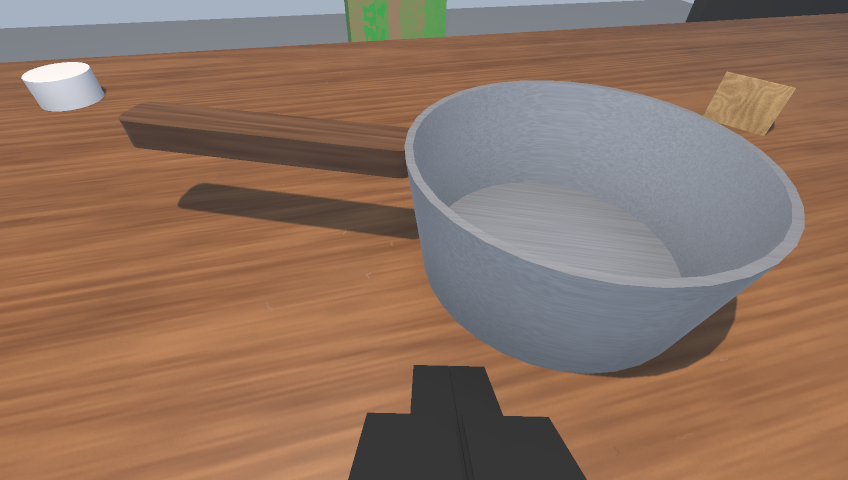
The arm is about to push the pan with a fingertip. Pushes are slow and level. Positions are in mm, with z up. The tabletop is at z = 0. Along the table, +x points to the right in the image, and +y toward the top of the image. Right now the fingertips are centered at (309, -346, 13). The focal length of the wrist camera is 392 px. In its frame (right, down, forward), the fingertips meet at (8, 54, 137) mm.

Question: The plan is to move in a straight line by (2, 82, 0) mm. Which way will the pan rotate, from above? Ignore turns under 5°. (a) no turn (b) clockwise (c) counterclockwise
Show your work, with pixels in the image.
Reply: The push goes from (447, 394) to (445, 236).
In the image, it goes mostly up.
The center of mass is at (542, 219). Projected to the push's height, it's at (537, 236).
The push's line passes left of the center of mass.
Pushing up, left of the center of mass, turns it clockwise.
Answer: b

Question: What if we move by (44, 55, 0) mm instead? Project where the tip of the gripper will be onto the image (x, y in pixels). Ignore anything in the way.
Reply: (539, 277)

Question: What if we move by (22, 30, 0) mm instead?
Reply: (499, 323)
